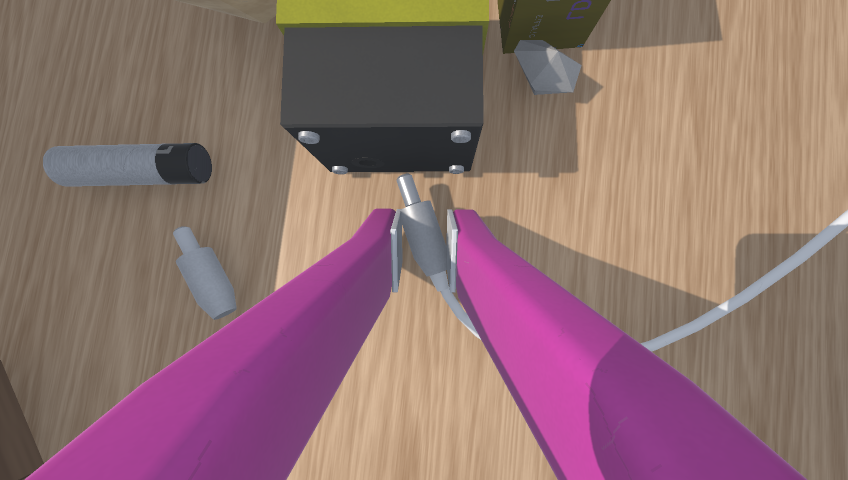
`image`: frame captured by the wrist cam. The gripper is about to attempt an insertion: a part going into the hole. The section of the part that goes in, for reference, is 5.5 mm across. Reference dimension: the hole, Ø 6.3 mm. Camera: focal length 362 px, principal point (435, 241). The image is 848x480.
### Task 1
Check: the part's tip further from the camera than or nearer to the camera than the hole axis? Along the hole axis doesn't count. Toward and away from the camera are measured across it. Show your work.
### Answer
Tip at (403, 175), hole at (367, 163)
Gap along the axis ≈ 4.5 mm
Pushed straight in, it lands at (403, 162)
Its miss has a component of 2.2 px nearer to the camera
Scale that way ≈ 0.92 px/mm
Offset = 2.2 / 0.92 = 2.4 mm
Final answer: nearer

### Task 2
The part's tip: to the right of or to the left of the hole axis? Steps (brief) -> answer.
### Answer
Tip at (403, 175), hole at (367, 163)
Gap along the axis ≈ 4.5 mm
Pushed straight in, it lands at (403, 162)
Its miss has a component of 35.5 px to the right
Scale that way ≈ 2.98 px/mm
Offset = 35.5 / 2.98 = 11.9 mm
Final answer: right

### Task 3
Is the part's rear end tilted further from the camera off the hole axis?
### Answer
yes

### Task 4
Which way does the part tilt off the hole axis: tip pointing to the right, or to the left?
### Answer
left

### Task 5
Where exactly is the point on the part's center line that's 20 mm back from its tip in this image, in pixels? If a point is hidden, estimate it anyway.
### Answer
(422, 231)

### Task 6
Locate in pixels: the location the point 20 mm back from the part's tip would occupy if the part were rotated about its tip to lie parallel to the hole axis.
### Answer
(402, 234)

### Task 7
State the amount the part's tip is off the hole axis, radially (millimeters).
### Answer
12.1
